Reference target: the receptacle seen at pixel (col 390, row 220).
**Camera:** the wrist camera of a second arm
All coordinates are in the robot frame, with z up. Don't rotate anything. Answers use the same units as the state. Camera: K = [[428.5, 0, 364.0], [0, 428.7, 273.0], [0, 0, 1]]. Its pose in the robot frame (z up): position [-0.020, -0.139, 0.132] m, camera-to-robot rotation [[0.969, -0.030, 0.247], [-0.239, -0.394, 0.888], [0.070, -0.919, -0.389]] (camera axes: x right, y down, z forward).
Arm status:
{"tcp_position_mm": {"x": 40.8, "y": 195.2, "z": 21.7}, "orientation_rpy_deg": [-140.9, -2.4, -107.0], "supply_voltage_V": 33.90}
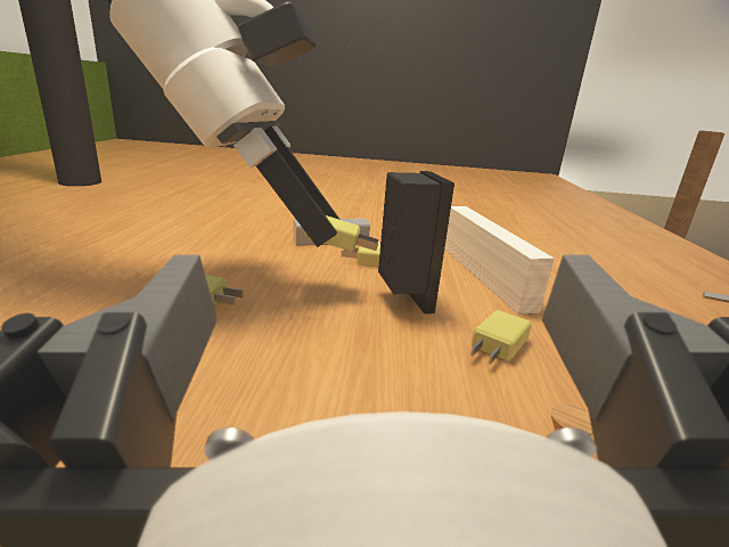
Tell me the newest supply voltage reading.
33.90 V
